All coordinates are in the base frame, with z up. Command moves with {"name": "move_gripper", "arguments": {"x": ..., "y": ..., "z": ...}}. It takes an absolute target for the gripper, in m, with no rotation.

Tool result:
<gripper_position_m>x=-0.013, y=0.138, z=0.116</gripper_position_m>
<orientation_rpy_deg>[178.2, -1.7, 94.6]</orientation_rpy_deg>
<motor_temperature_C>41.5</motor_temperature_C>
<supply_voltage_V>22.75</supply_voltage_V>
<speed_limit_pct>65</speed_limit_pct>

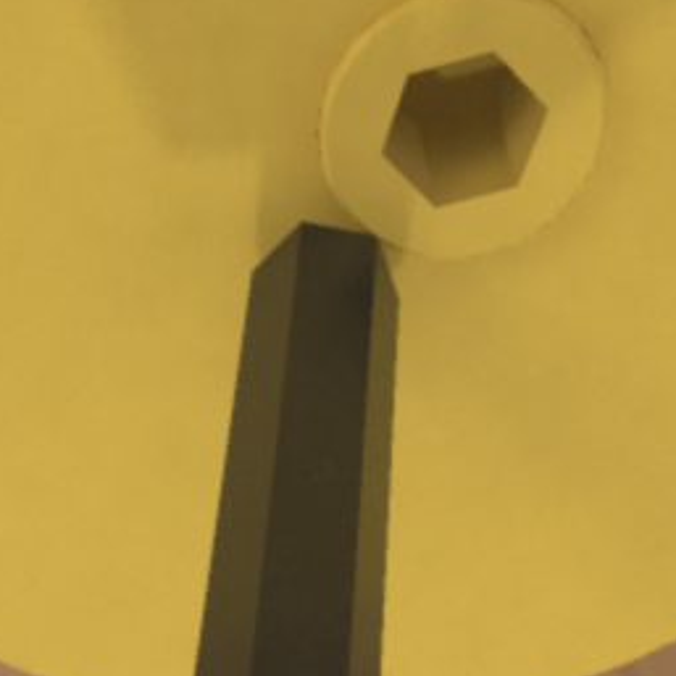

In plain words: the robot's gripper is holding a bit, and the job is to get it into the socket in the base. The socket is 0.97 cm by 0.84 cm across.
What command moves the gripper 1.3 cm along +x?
{"name": "move_gripper", "arguments": {"x": 0.000, "y": 0.138, "z": 0.116}}
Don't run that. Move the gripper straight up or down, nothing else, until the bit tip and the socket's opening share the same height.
{"name": "move_gripper", "arguments": {"x": -0.013, "y": 0.138, "z": 0.115}}
